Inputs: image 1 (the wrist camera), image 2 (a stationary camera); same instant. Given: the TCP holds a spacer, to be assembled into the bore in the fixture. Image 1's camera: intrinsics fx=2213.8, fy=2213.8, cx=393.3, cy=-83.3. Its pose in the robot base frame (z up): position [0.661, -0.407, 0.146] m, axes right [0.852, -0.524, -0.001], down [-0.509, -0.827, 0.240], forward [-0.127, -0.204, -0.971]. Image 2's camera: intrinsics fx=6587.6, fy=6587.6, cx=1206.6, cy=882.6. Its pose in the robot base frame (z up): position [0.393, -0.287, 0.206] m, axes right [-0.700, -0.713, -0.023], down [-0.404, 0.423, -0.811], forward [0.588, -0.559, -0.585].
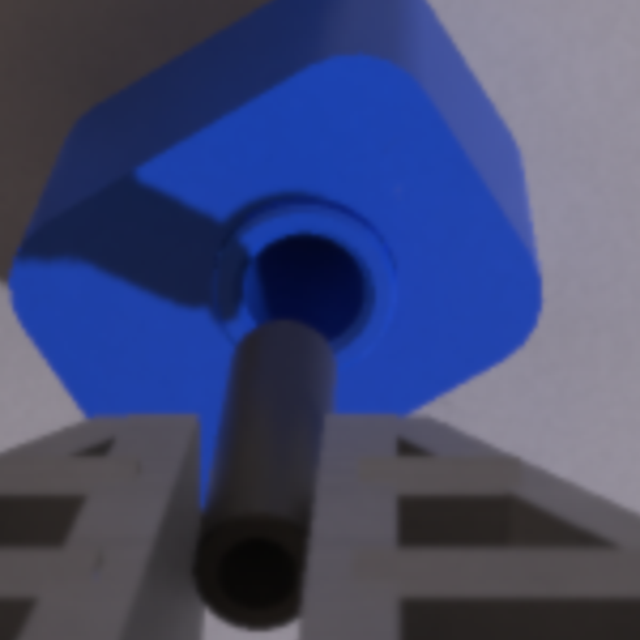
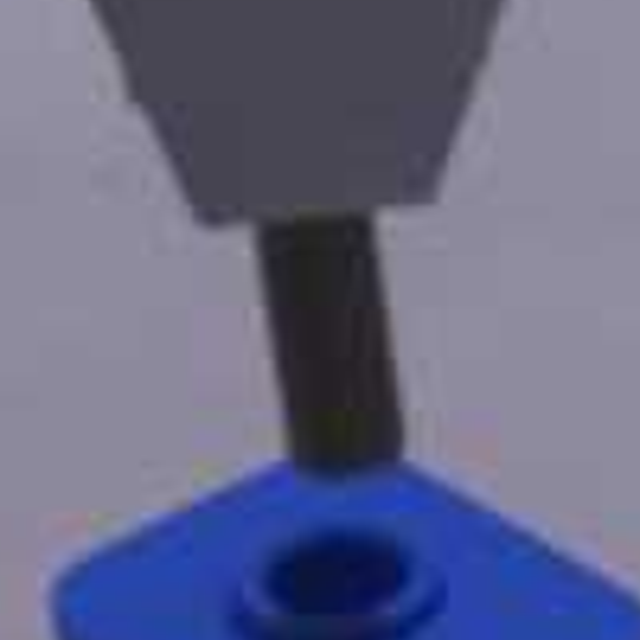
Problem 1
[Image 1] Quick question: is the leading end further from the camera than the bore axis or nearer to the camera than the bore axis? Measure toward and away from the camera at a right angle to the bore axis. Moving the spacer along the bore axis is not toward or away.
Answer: further
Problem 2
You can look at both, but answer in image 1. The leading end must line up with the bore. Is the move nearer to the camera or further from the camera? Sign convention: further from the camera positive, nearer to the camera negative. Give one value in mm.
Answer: -1.3
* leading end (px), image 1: (283, 370)
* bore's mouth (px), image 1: (303, 294)
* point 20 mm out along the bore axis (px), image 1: (288, 453)
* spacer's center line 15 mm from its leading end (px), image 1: (267, 495)
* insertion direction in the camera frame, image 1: [0.00, -0.24, 0.97]
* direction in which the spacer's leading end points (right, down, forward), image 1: [0.00, -0.21, 0.98]
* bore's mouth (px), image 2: (335, 570)
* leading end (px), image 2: (347, 446)
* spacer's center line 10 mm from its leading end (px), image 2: (321, 275)
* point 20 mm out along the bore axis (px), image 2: (295, 229)
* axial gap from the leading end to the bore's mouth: 7.8 mm
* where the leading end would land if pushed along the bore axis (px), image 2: (362, 575)
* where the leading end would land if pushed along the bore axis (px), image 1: (289, 313)
